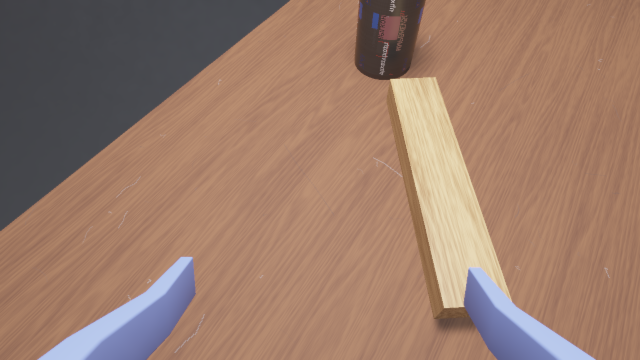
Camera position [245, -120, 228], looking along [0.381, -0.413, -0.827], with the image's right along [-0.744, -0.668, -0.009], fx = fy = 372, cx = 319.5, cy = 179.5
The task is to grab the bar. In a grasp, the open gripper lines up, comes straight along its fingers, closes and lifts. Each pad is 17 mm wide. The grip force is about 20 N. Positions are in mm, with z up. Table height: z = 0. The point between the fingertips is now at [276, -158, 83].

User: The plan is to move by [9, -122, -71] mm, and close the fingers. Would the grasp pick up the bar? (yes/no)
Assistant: yes

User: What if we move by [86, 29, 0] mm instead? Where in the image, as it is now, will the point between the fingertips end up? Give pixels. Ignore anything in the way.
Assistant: [143, 205]

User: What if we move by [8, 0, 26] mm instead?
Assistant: [311, 240]
